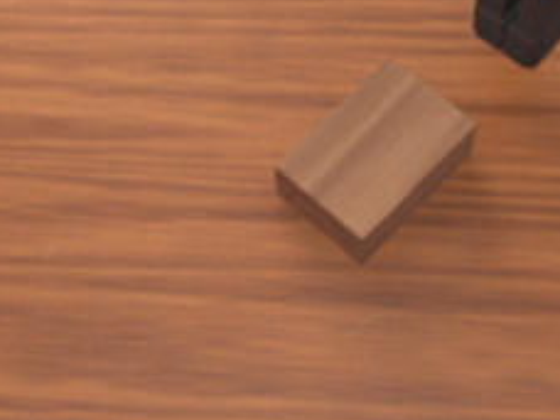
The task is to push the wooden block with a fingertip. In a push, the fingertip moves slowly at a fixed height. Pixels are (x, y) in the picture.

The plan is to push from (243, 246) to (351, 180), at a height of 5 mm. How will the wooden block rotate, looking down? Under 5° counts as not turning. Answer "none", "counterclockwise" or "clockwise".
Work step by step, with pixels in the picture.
In the picture, it goes mostly right.
The center of mass is at (376, 159). Projected to the push's height, it's at (375, 166).
The push's line passes through the center of mass.
Pushing right, through the center of mass, slides it with almost no turn.
Answer: none
